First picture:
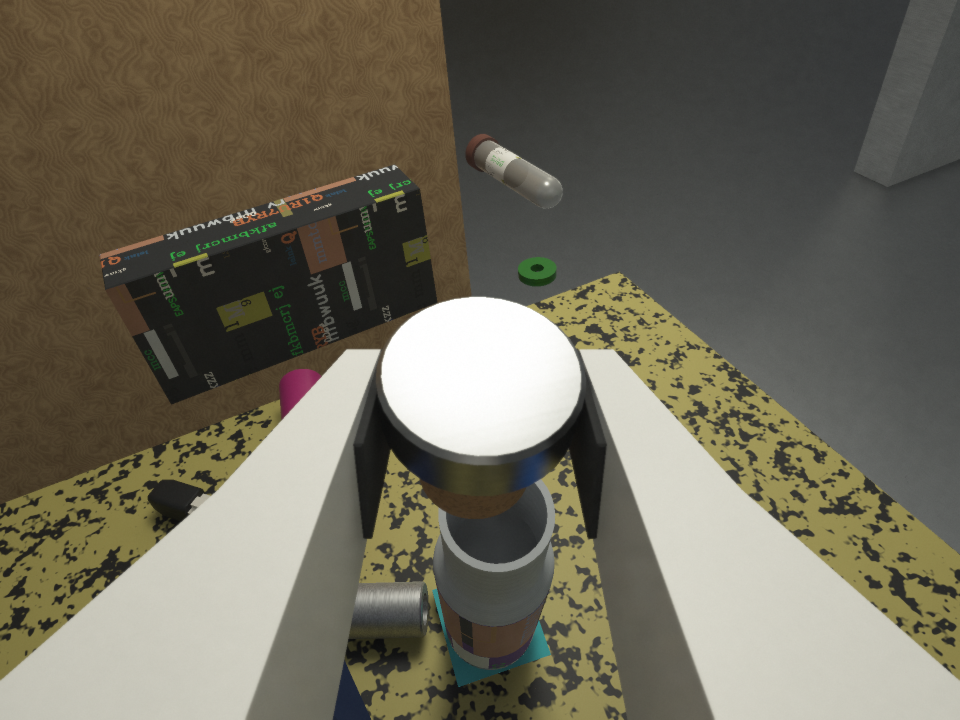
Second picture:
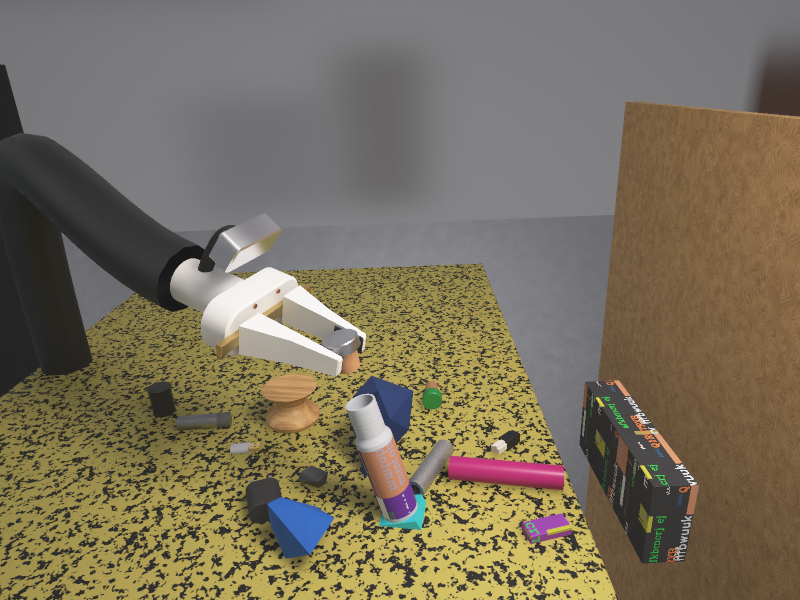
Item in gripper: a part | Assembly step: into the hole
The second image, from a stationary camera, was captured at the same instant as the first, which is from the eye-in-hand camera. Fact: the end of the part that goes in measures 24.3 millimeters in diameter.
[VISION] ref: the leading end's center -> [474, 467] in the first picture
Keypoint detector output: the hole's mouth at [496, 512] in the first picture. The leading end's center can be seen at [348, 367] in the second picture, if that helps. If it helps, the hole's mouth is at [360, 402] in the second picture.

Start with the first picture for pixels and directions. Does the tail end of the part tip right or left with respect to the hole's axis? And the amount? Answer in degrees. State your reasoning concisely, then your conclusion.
Leading end at [474, 467]
30 mm back along its center line: [481, 375]
If it were straight, that would be at [472, 390]
The difference has a component of 8.2 px right
At about 6.18 px/mm, that's 8.2 / 6.18 = 1.3 mm
Its tail end leans asin(1.3 / 30) = 2° that way, so its leading end points left
So: Right, 2°
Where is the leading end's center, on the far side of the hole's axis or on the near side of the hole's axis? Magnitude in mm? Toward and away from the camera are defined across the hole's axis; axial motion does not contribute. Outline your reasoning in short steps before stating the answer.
The first picture: leading end at [474, 467], hole at [496, 512]
The second picture: leading end at [348, 367], hole at [360, 402]
Let g be the gap along the axis, d the offset away from the first picture's camera, and s the offset to the right in the first picture
s ≈ -5.2 mm
In the first picture it looks 8.5 mm out along the axis: 0.34 g + 0.94 d + 0.04 s = 8.5
In the second picture it looks 33.4 mm out along the axis: 0.9 g - 0.3 d - 0.32 s = 33.4
Solving: g = 34.2 mm, d = -3.1 mm
So: Near side, 3.1 mm
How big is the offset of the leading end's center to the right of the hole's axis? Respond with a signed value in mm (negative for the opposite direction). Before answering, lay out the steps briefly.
Leading end at [474, 467], hole at [496, 512]
Gap along the axis ≈ 34.2 mm
Pushed straight in, it lands at [475, 525]
Its miss has a component of 21.2 px left
Scale that way ≈ 4.1 px/mm
Offset = 21.2 / 4.1 = 5.2 mm
So: -5.2
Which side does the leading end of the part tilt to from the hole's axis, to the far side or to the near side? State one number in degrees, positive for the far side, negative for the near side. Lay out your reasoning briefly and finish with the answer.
If it were straight, the part would be seen about 24° from end-on
It's seen about 29° from end-on
Its tail end leans 29 - 24 = 5° to the far side, so its leading end points to the near side
So: -5
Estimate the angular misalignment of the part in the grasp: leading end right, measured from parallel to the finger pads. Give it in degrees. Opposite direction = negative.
-3
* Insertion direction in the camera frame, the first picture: [0.00, 0.55, 0.84]
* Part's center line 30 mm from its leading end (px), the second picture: [339, 339]
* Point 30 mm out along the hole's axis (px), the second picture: [349, 374]
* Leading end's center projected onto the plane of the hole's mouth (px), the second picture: [360, 399]
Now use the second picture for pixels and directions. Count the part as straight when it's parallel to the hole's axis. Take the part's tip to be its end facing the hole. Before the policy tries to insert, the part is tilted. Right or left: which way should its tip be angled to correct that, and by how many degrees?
Right, 2 degrees
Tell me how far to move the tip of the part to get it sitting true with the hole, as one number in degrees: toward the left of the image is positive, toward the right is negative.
-2°
